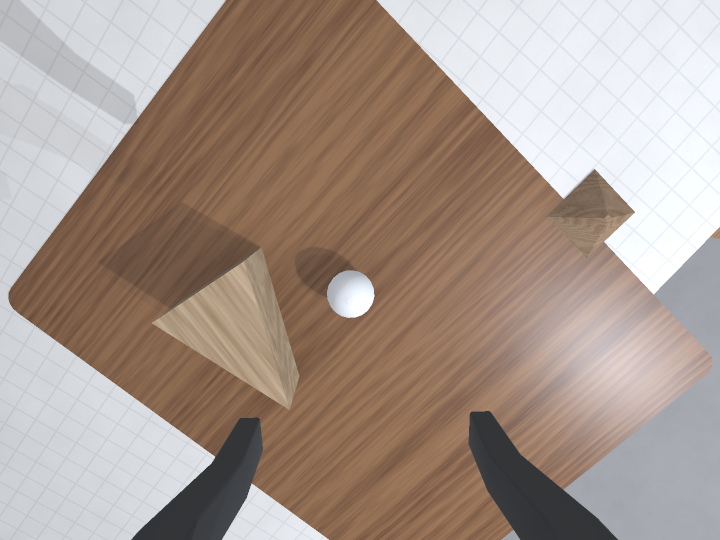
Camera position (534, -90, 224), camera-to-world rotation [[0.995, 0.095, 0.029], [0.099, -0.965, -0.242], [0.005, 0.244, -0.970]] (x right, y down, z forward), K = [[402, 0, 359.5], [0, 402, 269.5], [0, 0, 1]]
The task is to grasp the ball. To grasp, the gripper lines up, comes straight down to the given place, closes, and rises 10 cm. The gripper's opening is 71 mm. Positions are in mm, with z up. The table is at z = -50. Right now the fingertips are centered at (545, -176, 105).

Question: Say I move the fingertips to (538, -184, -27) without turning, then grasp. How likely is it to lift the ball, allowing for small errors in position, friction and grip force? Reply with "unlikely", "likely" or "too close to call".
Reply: unlikely
